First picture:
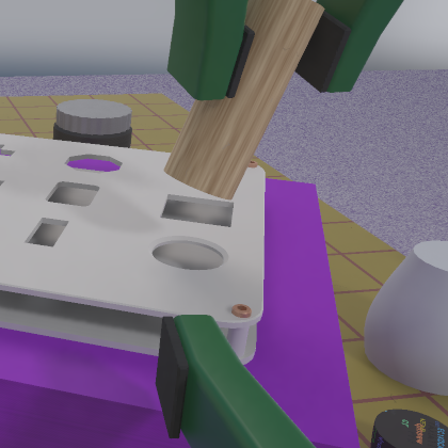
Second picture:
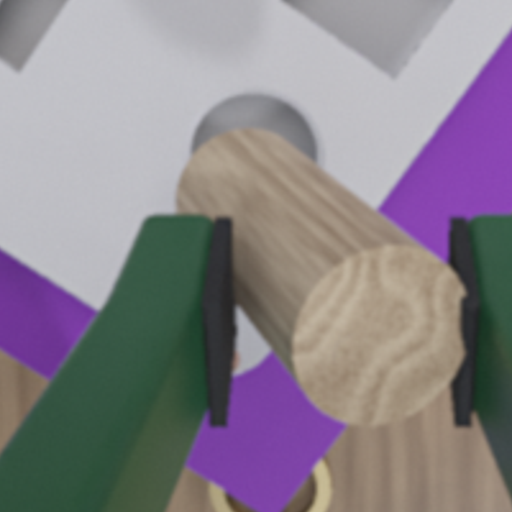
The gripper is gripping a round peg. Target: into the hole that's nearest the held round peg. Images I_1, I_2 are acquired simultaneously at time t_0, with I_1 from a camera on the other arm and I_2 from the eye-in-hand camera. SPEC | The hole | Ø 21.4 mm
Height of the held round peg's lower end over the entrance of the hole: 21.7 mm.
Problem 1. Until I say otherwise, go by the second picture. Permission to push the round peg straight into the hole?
No. Tilt the round peg's back end 20° left and 5° farther from the camera, pivoting on its tip. Then guide it straight in.

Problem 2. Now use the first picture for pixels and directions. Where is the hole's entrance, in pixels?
(188, 252)

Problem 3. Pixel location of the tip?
(197, 184)

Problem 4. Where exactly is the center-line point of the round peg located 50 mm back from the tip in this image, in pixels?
(277, 13)

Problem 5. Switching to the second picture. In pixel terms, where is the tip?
(244, 196)

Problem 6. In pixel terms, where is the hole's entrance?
(253, 157)

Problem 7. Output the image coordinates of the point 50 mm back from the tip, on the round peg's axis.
(367, 320)

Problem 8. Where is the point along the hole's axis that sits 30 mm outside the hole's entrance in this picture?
(239, 213)

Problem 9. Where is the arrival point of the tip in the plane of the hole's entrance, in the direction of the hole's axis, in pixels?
(253, 157)

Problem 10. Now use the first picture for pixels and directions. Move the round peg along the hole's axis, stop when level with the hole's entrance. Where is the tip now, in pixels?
(188, 252)

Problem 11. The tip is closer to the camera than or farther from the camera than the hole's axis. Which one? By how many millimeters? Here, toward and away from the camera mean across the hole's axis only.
closer, 0.1 mm

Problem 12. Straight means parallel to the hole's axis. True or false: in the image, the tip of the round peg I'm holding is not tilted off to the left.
False
